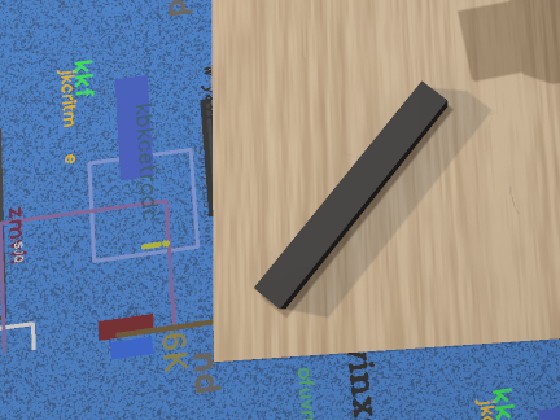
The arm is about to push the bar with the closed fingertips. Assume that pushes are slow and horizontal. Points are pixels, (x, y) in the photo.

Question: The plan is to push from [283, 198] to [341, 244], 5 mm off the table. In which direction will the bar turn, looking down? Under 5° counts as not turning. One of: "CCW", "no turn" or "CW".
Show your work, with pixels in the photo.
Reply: In the photo, it goes mostly right.
The center of mass is at [354, 193].
The push's line passes below the center of mass.
Pushing right, below the center of mass, turns it counterclockwise.
Answer: CCW
